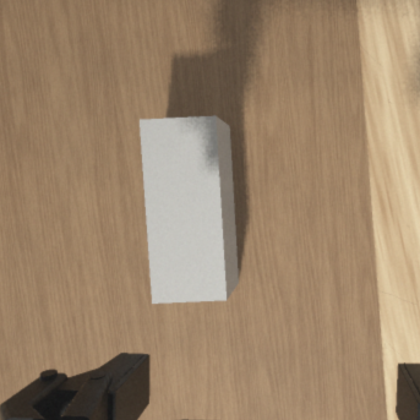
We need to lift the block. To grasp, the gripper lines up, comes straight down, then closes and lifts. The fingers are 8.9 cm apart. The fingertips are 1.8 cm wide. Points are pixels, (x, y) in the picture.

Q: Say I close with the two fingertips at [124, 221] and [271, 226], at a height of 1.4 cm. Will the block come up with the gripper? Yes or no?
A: Yes
